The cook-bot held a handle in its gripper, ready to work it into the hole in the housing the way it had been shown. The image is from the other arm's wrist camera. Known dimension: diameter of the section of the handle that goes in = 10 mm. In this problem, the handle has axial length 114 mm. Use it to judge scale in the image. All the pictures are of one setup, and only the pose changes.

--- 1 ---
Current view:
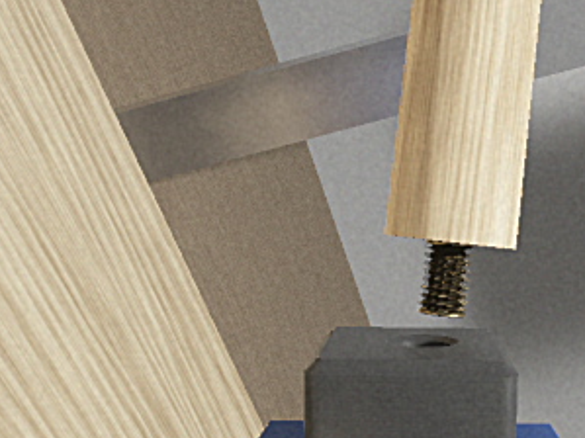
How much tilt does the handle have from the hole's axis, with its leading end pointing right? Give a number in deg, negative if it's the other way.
-5

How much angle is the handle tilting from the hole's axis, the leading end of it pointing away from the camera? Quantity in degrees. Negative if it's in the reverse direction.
-3

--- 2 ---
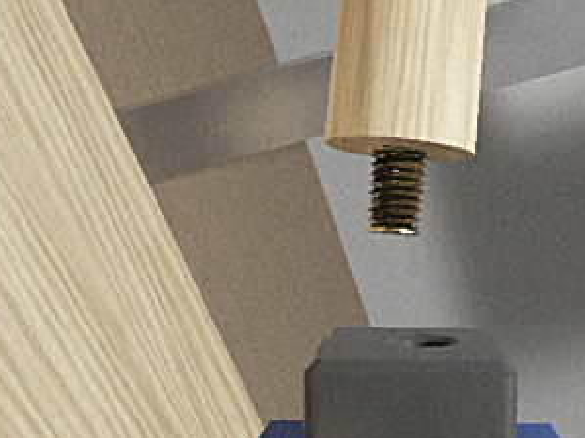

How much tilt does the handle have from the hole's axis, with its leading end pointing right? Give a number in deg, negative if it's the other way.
-4

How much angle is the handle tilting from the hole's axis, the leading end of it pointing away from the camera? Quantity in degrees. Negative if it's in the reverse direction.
-5

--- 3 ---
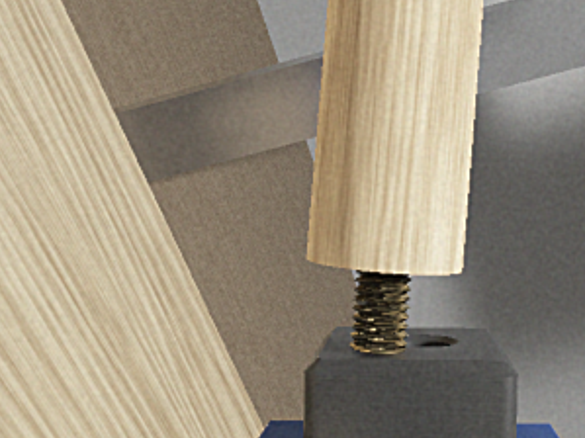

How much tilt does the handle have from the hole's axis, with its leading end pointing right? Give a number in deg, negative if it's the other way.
-4

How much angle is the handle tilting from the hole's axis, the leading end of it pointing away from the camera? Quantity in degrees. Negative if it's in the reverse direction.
1
